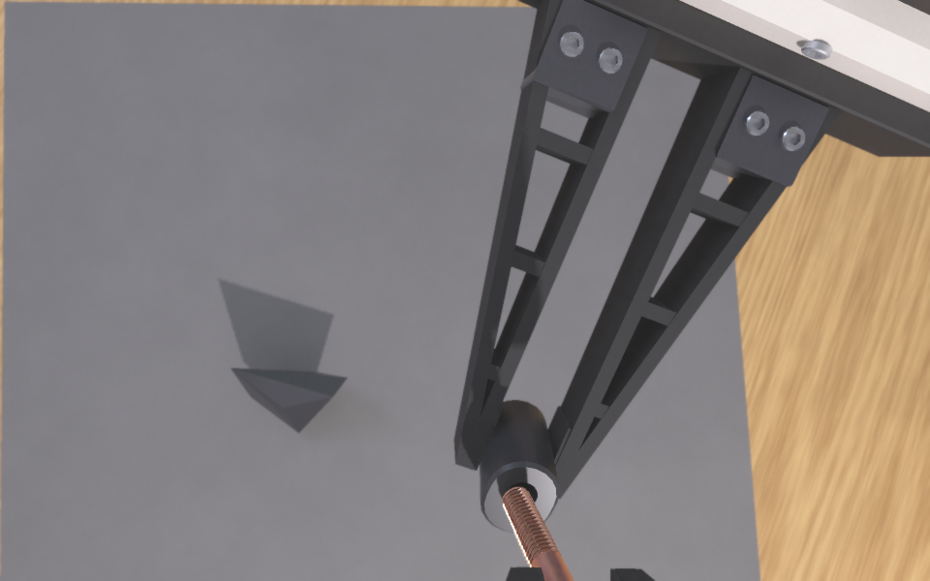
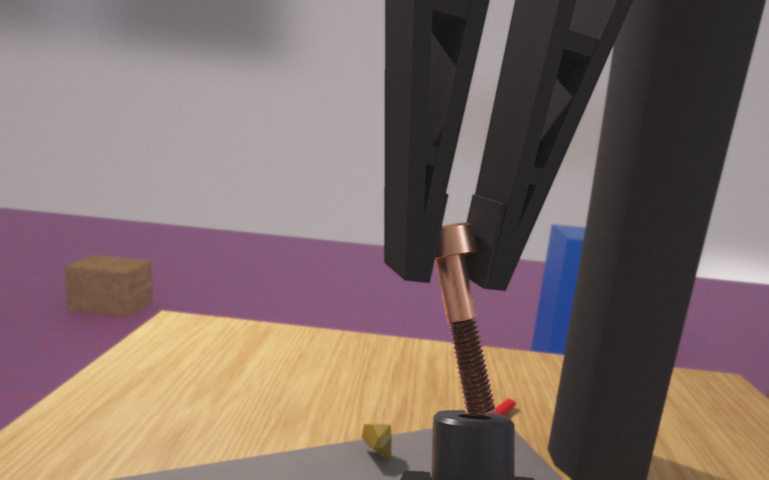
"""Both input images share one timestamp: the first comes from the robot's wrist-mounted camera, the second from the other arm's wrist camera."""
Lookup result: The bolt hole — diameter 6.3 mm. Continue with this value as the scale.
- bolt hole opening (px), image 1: (522, 495)
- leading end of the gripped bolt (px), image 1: (515, 497)
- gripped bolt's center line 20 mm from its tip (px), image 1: (551, 572)
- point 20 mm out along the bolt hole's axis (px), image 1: (531, 570)
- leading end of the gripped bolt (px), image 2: (480, 412)
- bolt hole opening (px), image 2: (474, 416)
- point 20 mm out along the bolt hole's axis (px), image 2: (475, 311)
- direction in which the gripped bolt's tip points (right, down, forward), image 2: [0.18, 0.98, -0.11]
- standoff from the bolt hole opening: 0.0008 m
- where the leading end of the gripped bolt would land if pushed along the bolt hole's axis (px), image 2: (480, 416)
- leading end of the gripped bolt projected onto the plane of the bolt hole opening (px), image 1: (515, 495)
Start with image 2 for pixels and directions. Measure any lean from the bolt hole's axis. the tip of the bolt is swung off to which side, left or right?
right
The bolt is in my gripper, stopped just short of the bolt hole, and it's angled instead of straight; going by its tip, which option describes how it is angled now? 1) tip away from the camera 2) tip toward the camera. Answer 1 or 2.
1
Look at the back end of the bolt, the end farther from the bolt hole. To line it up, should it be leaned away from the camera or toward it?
Away
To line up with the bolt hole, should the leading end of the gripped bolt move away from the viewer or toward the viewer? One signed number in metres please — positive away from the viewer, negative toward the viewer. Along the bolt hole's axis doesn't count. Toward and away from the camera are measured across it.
-0.0007
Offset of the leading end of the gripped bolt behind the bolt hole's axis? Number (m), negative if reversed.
+0.0007
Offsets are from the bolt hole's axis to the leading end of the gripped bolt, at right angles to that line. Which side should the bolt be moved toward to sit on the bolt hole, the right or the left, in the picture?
left
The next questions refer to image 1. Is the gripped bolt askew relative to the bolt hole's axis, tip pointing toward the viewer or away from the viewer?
toward
